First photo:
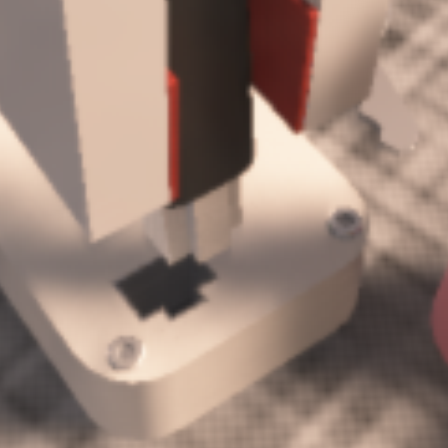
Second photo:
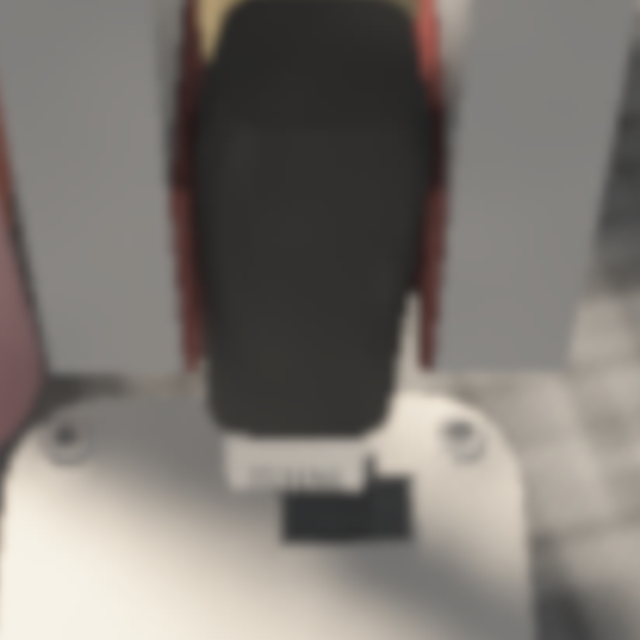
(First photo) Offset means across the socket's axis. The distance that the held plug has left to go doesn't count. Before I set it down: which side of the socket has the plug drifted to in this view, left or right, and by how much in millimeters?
Right, 4 millimeters
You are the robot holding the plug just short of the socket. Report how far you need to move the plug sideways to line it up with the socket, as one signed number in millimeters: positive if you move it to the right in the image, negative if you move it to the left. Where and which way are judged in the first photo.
-4 mm
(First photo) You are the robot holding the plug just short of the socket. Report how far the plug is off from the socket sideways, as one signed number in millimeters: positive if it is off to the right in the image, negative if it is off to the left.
+4 mm
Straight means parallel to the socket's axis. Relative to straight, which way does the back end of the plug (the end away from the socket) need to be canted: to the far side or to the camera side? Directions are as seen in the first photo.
Camera side
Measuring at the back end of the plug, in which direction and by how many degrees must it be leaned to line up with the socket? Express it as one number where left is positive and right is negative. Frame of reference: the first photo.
-3°
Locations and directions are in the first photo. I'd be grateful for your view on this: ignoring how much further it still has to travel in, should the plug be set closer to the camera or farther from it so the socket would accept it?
closer
